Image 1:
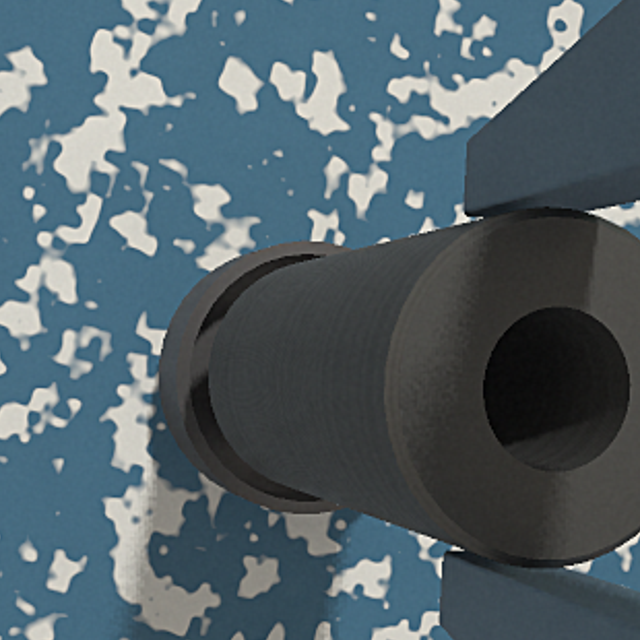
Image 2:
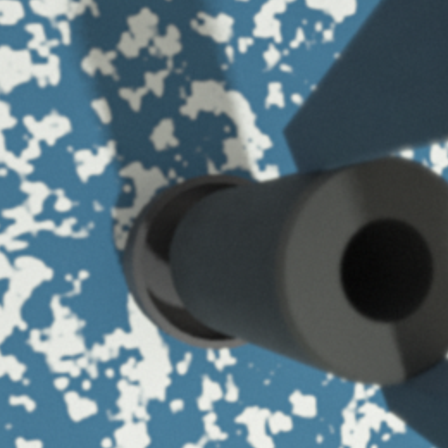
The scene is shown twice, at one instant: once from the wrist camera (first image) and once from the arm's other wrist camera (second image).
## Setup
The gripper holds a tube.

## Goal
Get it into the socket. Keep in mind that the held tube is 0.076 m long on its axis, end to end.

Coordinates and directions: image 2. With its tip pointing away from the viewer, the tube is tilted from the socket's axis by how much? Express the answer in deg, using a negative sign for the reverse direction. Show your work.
Tip at (241, 261)
50 mm back along its center line: (320, 266)
If it were straight, that would be at (320, 265)
The difference has a component of 0.2 px away from the viewer
At about 4.83 px/mm, that's 0.2 / 4.83 = 0.0 mm
Its rear end leans asin(0.0 / 50) = 0° that way
Answer: 0
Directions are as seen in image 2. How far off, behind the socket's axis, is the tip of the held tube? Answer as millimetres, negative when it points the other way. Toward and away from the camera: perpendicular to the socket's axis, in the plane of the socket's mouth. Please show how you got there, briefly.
Image 2: tip at (241, 261), socket at (220, 262)
Image 1: tip at (320, 376), socket at (310, 378)
Let g be the gap along the axis, d the offset away from image 2's camera, and s the offset downward in image 2
s ≈ -0.6 mm
In image 2 it looks 5.2 mm out along the axis: 0.28 g + 0.96 d = 5.2
In image 1 it looks 1.5 mm out along the axis: 0.31 g - 0.86 d + 0.41 s = 1.5
Solving: g = 11.4 mm, d = 2.1 mm
Answer: +2.1
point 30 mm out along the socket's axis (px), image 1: (373, 382)
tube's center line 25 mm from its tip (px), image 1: (376, 379)
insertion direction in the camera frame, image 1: [-0.31, -0.05, 0.95]
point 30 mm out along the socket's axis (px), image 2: (256, 264)
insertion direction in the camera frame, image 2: [-0.31, -0.04, 0.95]
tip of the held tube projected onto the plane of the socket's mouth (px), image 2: (228, 260)
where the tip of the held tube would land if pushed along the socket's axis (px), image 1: (299, 375)
